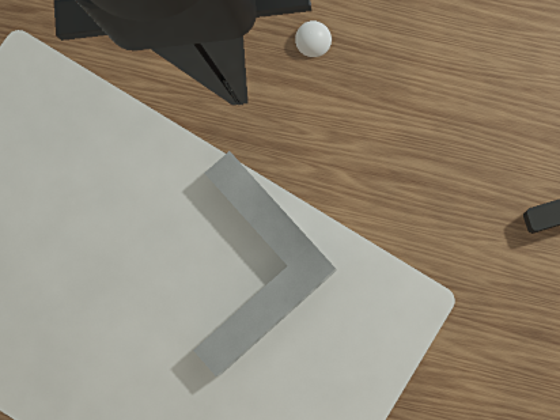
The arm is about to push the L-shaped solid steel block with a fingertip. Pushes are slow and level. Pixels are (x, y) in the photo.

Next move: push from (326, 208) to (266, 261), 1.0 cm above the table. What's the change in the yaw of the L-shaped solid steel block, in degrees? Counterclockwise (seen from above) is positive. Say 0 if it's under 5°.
0
